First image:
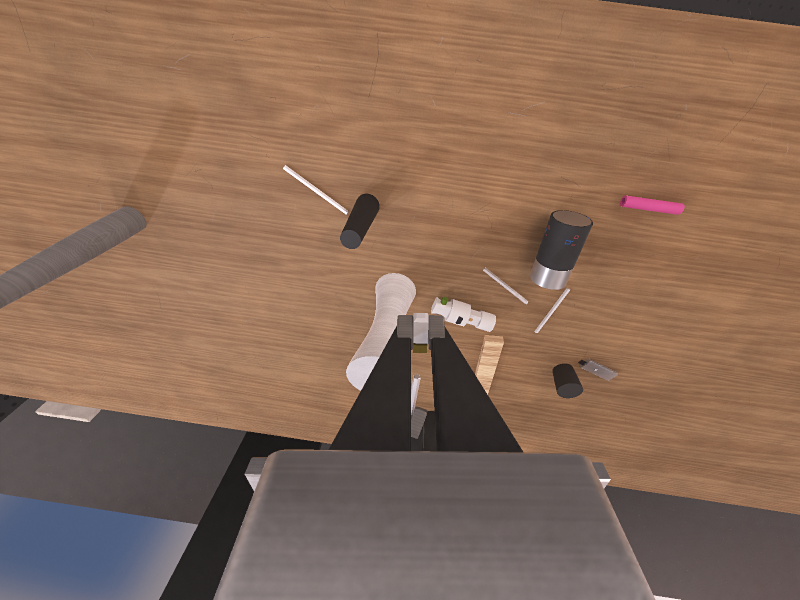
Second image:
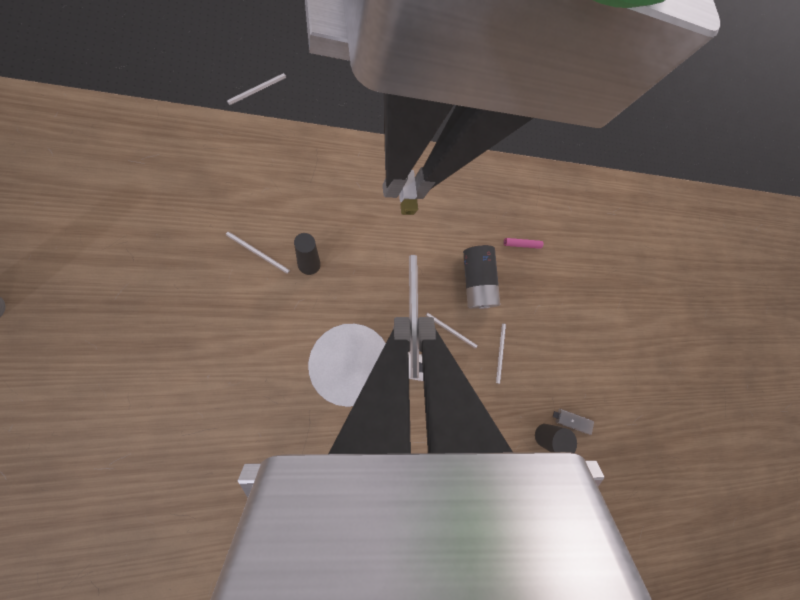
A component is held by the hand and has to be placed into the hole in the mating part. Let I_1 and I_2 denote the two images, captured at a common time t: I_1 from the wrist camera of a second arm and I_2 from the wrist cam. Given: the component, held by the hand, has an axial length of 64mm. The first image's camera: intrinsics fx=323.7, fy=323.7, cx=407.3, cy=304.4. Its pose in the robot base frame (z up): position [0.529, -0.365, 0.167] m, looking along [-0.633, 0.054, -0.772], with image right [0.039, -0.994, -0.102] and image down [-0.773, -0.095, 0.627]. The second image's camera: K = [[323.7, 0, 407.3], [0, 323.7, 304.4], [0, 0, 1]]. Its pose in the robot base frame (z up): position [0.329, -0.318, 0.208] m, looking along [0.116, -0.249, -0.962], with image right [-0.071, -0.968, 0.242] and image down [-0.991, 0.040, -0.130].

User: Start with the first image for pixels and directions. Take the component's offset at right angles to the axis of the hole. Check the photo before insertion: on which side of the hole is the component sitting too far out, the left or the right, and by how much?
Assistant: The left, 0.9 mm
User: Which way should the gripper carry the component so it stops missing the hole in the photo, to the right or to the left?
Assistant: It should carry it to the right.
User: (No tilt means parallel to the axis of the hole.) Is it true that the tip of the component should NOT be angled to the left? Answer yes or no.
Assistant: no
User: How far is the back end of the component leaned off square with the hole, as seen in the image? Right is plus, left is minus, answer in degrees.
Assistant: -5°
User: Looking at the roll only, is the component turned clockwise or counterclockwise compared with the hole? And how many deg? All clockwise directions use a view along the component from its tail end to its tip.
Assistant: Unclear from this view: probably between 6° counterclockwise and 45° counterclockwise. A closer look or another angle would help.
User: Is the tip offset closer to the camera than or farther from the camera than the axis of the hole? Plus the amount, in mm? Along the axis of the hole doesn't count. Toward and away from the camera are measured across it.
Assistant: farther, 0.3 mm
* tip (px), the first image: (417, 376)
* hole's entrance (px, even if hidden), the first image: (419, 348)
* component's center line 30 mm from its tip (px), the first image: (411, 405)
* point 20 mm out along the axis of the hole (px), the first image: (418, 372)
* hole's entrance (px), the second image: (409, 212)
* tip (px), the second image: (412, 255)
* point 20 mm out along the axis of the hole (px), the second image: (413, 248)
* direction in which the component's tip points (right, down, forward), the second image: [-0.01, -0.99, 0.13]
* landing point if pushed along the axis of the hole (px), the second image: (408, 212)
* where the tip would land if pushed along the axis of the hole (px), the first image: (418, 348)
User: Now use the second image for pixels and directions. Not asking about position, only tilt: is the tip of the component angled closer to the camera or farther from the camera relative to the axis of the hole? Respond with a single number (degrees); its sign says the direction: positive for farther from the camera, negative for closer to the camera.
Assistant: 1
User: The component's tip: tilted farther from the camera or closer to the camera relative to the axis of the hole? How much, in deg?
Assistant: farther, 1°
